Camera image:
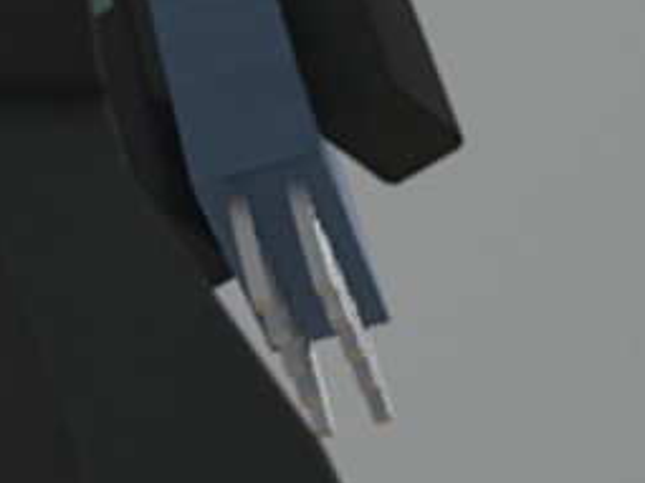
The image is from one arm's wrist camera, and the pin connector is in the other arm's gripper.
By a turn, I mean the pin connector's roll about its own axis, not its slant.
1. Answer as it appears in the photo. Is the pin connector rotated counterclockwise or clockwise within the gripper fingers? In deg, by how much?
Clockwise, 22°
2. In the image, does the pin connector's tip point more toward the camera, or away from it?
Toward
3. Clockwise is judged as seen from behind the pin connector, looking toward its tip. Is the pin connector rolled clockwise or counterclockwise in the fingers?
Counterclockwise
